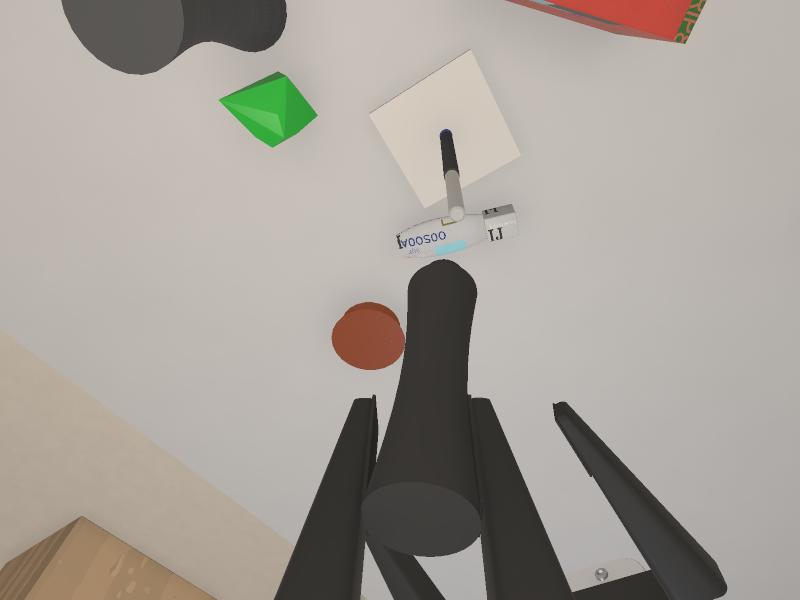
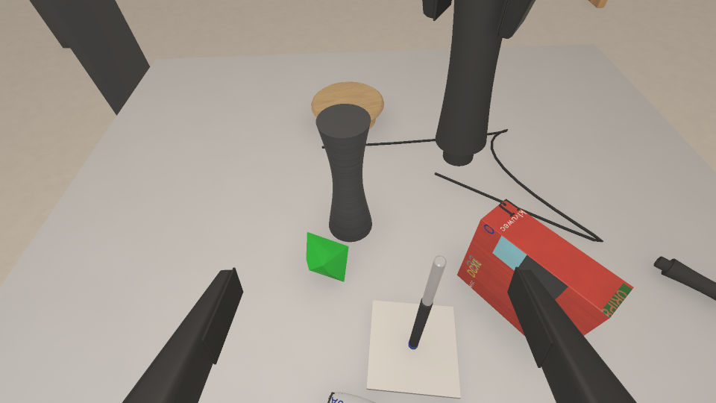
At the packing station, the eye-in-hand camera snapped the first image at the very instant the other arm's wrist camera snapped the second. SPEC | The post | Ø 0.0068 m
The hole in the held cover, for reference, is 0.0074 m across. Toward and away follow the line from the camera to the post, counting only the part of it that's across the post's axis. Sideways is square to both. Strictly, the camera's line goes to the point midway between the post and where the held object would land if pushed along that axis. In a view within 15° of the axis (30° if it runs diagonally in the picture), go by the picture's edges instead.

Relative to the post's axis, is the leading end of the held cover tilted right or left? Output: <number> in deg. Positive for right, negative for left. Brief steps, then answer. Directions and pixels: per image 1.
Leading end at (443, 276)
50 mm back along its center line: (431, 398)
If it were straight, that would be at (450, 393)
The difference has a component of 19.3 px left
At about 4.96 px/mm, that's 19.3 / 4.96 = 3.9 mm
Its tail end leans asin(3.9 / 50) = 4° that way, so its leading end points right
So: +4
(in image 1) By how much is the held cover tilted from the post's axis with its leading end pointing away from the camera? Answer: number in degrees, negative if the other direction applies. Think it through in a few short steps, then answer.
If it were straight, the held cover would be seen about 28° from end-on
It's seen about 30° from end-on
Its tail end leans 30 - 28 = 2° away from the camera, so its leading end points towards the camera
So: -2
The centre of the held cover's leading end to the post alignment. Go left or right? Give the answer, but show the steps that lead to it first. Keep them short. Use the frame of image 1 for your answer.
Leading end at (443, 276), post at (457, 214)
Gap along the axis ≈ 66.7 mm
Pushed straight on, it lands at (439, 199)
Its miss has a component of 16.5 px left
Scale that way ≈ 2.48 px/mm
Offset = 16.5 / 2.48 = 6.7 mm
So: right
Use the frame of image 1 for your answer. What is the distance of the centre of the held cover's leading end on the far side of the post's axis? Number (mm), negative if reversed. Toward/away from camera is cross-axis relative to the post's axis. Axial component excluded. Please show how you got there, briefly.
Image 1: leading end at (443, 276), post at (457, 214)
Image 2: leading end at (457, 156), post at (440, 260)
Let g be the gap along the axis, d the offset away from image 1's camera, and s the offset to the right in image 1
s ≈ -6.7 mm
In image 1 it looks 16.8 mm out along the axis: 0.36 g + 0.93 d + 0.04 s = 16.8
In image 2 it looks 41.6 mm out along the axis: 0.52 g - 0.85 d - 0.06 s = 41.6
Solving: g = 66.9 mm, d = -7.5 mm
So: -7.5
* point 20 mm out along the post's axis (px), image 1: (460, 234)
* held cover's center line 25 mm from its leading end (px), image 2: (466, 103)
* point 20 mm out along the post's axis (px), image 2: (447, 240)
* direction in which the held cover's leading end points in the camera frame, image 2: [0.10, 0.64, 0.76]
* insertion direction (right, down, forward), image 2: [0.02, 0.63, 0.78]
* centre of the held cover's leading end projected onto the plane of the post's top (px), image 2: (433, 244)
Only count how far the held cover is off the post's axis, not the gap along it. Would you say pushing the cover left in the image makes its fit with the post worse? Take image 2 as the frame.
Yes
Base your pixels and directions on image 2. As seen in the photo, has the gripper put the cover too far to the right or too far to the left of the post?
It has put it too far to the left.
